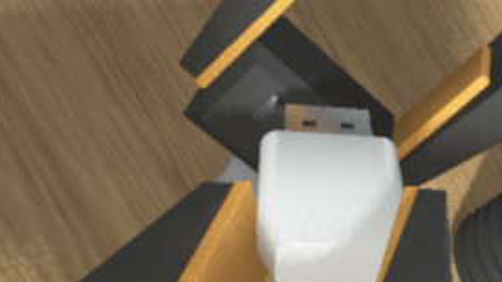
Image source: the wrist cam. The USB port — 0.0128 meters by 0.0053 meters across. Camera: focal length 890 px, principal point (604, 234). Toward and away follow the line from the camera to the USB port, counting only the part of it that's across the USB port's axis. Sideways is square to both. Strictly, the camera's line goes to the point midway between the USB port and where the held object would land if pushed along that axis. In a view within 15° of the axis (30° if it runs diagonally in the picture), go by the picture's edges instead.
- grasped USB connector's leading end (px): (326, 119)
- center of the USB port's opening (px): (295, 132)
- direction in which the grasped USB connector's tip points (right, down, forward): [-0.27, -0.58, 0.77]
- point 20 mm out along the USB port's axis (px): (277, 185)
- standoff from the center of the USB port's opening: 8.3 mm
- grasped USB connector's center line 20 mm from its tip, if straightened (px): (311, 175)
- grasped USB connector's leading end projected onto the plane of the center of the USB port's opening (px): (331, 100)

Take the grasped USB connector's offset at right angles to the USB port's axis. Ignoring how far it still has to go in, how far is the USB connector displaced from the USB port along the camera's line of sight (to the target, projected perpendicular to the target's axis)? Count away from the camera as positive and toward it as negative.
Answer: -7.1 mm

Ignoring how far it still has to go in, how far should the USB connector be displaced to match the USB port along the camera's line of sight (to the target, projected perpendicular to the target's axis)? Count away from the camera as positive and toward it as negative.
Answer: +7.1 mm

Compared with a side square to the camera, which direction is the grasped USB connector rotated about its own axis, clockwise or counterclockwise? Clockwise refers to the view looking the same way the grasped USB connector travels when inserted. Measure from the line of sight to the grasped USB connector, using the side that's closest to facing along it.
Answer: clockwise

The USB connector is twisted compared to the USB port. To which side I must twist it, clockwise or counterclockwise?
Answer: Clockwise

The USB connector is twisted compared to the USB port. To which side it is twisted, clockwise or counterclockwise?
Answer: Counterclockwise

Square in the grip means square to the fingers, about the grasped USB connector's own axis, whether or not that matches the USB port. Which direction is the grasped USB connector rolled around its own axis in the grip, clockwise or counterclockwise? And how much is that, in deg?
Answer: 11 degrees clockwise

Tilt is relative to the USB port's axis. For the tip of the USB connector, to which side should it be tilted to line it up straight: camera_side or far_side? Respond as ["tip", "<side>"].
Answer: ["tip", "far_side"]

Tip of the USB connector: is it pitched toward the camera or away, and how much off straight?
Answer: Toward, 5°
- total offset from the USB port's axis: 8.1 mm
